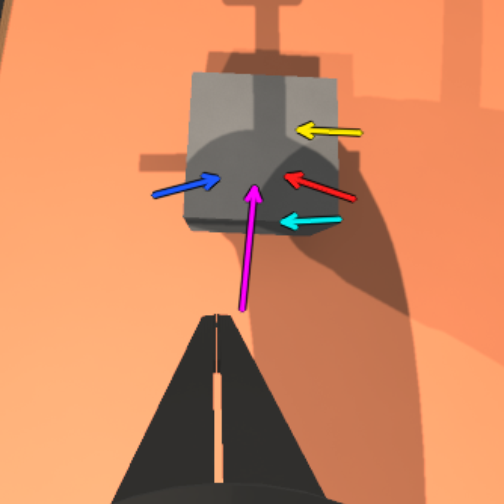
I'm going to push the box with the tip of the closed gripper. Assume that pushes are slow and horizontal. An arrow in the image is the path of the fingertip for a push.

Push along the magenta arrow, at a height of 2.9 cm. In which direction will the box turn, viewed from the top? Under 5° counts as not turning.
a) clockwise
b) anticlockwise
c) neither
c
